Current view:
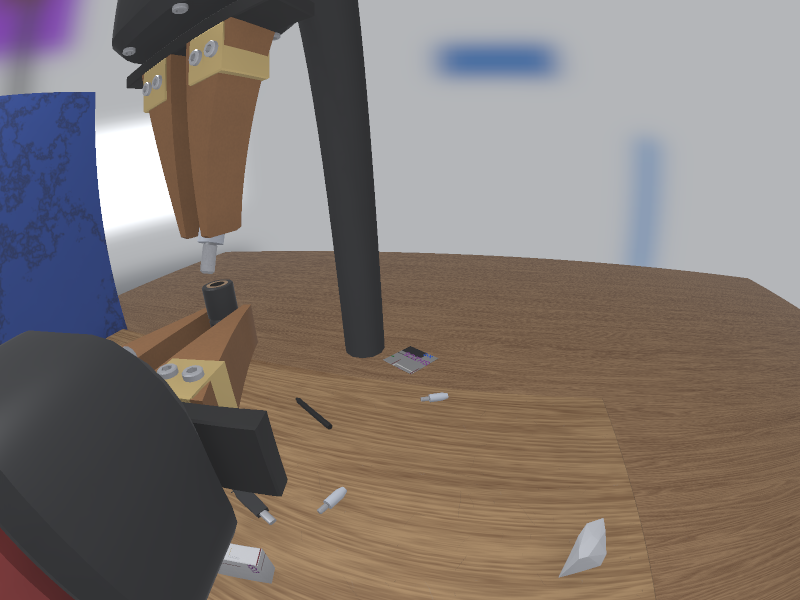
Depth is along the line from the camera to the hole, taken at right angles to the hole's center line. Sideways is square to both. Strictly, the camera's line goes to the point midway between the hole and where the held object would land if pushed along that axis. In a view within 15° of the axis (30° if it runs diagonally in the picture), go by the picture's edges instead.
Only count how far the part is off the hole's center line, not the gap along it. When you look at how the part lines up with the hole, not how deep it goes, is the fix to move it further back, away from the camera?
Yes
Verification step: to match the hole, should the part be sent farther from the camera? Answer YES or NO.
YES
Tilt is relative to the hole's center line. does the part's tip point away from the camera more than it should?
no
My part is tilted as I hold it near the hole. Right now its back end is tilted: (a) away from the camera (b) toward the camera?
a
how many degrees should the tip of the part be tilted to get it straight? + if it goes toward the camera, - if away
-13°
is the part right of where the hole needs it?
no
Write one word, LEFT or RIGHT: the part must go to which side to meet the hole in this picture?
RIGHT
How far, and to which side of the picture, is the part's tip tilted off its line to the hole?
17° to the left
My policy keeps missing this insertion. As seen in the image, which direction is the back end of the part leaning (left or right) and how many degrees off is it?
Right, 17 degrees
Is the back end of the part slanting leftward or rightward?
It slants rightward.
